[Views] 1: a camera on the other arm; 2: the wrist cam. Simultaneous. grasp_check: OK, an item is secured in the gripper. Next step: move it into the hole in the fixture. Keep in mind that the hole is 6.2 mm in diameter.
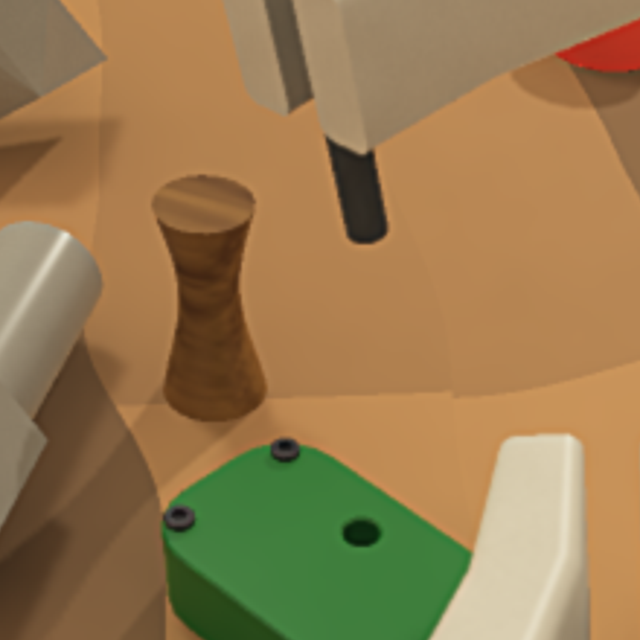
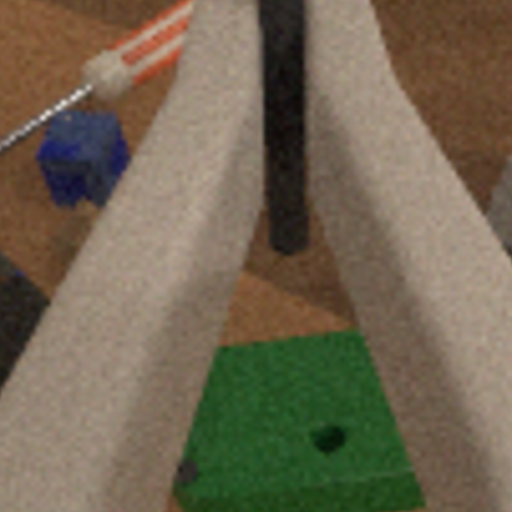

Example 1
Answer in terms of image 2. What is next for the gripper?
Swing the item's tail end 7° left and 8° closer to the camera, pivoting on its tip. Then guide it straight in.

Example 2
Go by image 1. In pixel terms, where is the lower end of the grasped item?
[367, 233]

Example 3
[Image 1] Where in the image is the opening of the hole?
[361, 531]

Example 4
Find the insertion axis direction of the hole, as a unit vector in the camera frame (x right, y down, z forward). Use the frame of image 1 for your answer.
[-0.09, 0.69, 0.72]

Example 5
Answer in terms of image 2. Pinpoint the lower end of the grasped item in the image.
[288, 243]

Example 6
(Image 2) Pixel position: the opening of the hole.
[328, 436]

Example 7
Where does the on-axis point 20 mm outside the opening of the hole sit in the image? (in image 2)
[316, 381]

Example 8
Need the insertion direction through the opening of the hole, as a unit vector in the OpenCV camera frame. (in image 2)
[0.17, 0.73, 0.67]

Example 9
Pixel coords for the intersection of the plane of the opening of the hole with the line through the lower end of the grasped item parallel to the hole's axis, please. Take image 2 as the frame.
[328, 436]

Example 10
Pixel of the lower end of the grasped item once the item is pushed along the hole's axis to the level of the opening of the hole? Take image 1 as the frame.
[361, 532]
